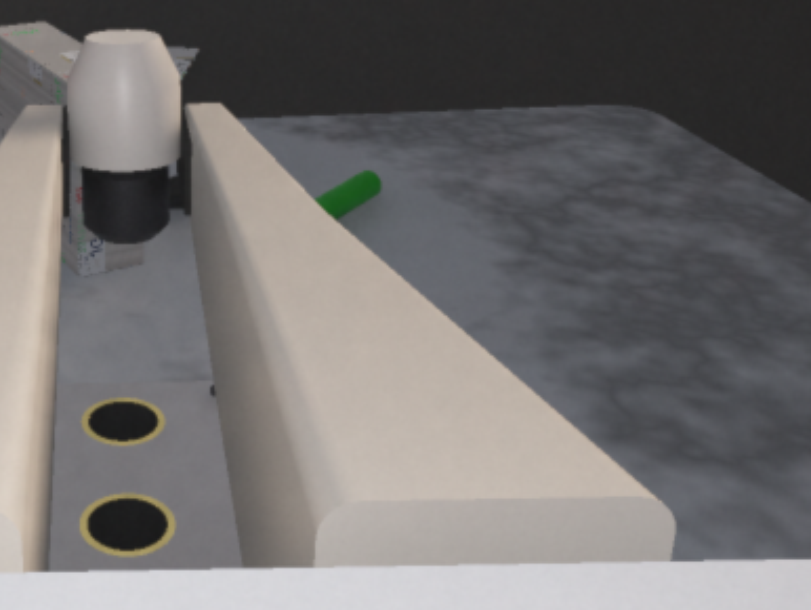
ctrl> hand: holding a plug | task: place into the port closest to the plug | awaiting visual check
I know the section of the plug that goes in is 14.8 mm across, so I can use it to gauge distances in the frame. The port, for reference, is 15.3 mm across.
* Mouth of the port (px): [127, 523]
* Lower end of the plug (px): [126, 233]
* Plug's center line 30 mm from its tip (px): [123, 61]
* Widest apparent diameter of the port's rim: 81 px
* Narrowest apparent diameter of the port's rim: 53 px
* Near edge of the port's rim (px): [127, 551]
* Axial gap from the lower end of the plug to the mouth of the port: 61 mm
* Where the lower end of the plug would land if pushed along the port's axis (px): [128, 535]
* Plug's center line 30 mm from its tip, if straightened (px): [125, 64]
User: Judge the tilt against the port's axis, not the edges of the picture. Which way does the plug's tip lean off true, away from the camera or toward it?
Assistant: Toward
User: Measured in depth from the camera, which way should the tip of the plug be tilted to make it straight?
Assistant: Away from the camera
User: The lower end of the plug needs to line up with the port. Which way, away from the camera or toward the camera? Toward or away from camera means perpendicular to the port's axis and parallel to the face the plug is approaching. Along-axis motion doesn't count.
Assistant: Away
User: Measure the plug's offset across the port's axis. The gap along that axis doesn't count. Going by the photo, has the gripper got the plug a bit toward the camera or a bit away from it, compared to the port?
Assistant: A bit toward the camera, 3 mm.
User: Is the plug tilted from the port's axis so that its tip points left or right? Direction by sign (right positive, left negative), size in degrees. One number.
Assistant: 1
